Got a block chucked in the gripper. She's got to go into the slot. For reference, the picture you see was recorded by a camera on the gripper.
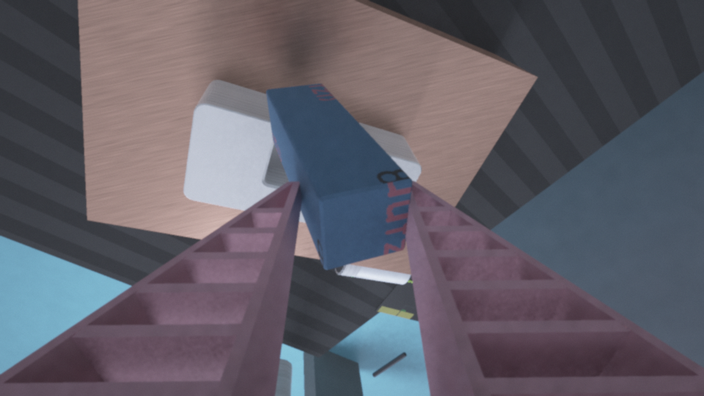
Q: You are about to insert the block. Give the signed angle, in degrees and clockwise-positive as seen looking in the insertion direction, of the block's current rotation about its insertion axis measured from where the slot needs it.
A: -21°
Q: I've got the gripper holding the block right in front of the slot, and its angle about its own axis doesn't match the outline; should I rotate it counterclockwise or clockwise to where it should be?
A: Rotate it 21° clockwise.
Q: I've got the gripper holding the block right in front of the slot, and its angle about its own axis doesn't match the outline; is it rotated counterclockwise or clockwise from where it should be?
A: It's rotated 21° counterclockwise from where it should be.
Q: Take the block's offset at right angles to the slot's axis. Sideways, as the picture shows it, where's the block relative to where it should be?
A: Too far right
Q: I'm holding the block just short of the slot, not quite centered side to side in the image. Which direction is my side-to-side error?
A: Rightward.
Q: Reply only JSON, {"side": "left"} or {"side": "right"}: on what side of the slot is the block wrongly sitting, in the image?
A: {"side": "right"}
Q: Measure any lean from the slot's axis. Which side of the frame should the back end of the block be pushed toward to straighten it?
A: Left
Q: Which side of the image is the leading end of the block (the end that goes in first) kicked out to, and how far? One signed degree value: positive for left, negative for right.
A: 12°
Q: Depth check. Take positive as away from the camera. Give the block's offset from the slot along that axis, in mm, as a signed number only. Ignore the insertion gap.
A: -32.0
